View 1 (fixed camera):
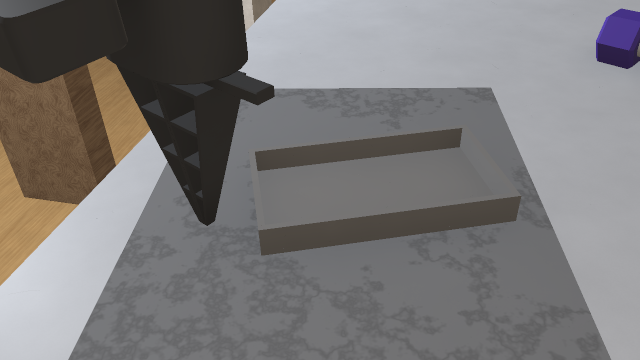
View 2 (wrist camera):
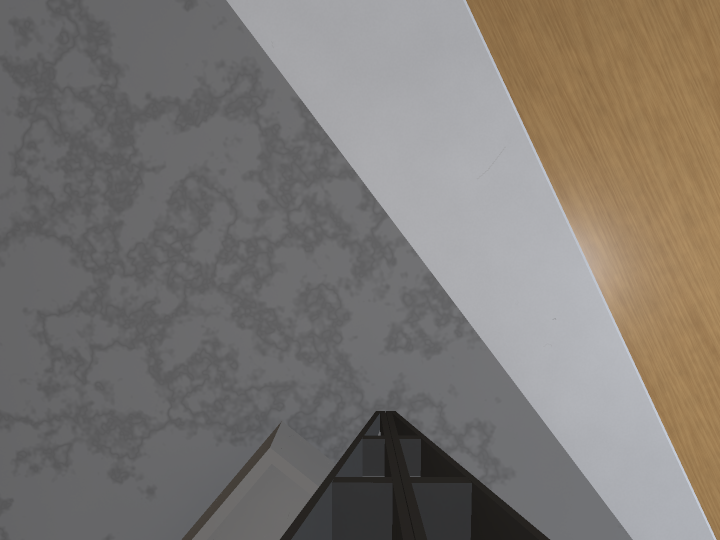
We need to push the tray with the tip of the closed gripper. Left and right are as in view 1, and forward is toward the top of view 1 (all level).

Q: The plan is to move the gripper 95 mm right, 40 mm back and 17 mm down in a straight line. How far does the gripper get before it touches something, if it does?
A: About 25 mm
